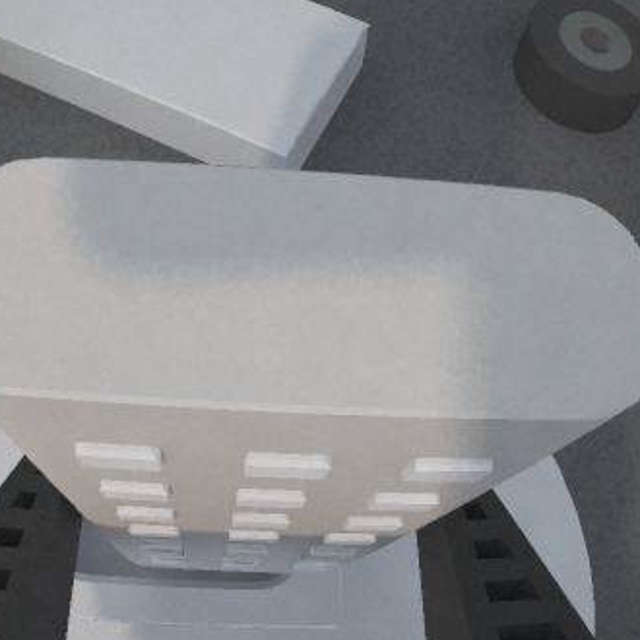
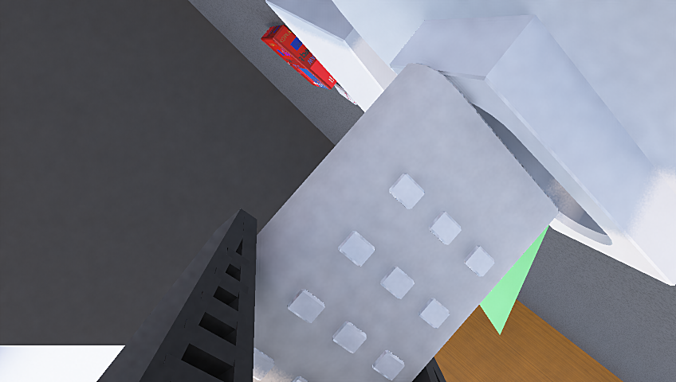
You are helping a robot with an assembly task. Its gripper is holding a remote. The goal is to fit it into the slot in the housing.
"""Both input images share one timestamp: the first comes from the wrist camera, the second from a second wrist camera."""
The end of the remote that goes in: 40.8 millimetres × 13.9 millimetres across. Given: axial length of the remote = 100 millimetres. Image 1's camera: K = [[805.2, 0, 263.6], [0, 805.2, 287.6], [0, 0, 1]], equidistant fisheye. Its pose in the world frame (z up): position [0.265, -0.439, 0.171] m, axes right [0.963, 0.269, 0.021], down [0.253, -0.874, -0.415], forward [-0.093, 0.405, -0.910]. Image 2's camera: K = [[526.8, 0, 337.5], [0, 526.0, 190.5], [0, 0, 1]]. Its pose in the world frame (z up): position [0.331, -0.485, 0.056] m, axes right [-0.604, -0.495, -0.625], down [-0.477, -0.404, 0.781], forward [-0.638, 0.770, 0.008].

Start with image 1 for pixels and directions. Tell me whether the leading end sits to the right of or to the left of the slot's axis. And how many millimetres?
11.2 mm right
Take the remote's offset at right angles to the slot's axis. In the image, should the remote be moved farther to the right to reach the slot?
No
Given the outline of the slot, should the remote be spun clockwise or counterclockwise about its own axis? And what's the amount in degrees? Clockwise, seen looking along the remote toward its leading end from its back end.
1° counterclockwise
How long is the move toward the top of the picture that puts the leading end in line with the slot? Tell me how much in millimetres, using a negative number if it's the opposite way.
-0.5
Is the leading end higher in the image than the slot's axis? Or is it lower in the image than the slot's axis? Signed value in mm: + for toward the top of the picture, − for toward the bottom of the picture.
+0.5
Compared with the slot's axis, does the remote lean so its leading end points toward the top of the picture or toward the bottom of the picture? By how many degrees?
0°
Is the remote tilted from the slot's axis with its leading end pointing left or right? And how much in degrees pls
3° left
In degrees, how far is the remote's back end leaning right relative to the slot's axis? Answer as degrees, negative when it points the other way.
+3
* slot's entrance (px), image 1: (171, 533)
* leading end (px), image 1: (236, 531)
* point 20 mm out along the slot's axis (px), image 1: (158, 516)
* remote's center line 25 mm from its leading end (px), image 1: (243, 508)
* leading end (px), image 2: (486, 142)
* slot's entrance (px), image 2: (527, 174)
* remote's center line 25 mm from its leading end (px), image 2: (394, 247)
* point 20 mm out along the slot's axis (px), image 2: (460, 258)
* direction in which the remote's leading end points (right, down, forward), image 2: [0.66, -0.75, 0.01]
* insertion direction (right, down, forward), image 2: [0.62, -0.78, -0.01]
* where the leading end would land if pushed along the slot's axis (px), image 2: (490, 137)
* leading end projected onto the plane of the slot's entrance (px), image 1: (236, 531)
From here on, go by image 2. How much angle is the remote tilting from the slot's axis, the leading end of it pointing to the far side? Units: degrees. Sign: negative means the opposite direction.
+2
